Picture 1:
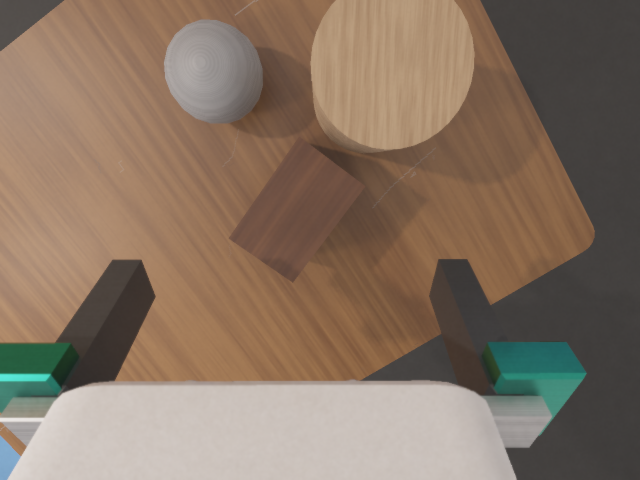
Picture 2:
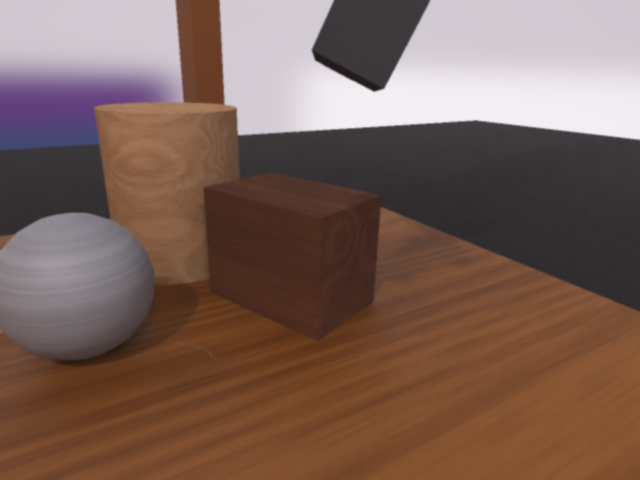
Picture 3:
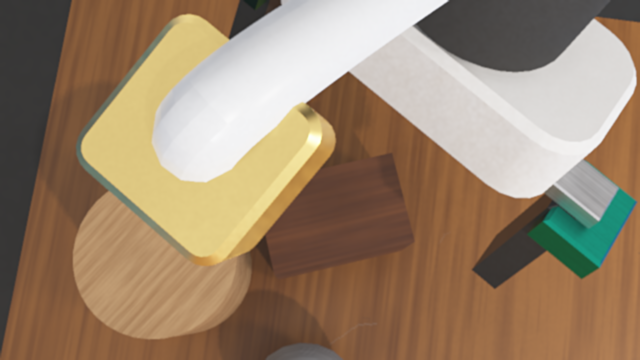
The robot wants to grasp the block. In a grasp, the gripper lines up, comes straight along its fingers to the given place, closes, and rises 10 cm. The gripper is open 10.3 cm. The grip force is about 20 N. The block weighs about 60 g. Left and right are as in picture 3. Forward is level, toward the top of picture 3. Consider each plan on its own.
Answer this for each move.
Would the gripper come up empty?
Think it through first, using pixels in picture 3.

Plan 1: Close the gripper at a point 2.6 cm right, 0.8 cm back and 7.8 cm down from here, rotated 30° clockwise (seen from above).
Open fingertips: (372, 107) and (452, 320)
Their height above the table: 1.1 cm
Way in: clear.
The fingers overlap it by 0.8 cm from their tips.
They meet a corner or a slope.
That's too steep for friction to hold.
Answer: Yes

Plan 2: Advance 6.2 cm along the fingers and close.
Open fingertips: (226, 153) and (412, 312)
Their height above the table: 3.2 cm
Way in: clear.
The fingers overlap it by 1.9 cm from their tips.
Width at the pads: 6.0 cm
Once gripped, the pads press on it head-on.
Weight: about 60 g
Center of mass: (332, 219)
The pads can hold that.
Answer: No

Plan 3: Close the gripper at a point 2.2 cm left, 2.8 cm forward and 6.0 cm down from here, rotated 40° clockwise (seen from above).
Open fingertips: (286, 13) and (325, 239)
Their height above the table: 2.8 cm
Way in: a finger hits the block at (366, 232).
Answer: Yes

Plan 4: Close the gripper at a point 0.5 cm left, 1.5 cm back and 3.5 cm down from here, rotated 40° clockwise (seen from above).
Open fingertips: (325, 90) and (370, 346)
Their height above the table: 5.4 cm
Way in: clear.
Between the pads: nothing. They close 0.4 cm short of it.
Answer: Yes
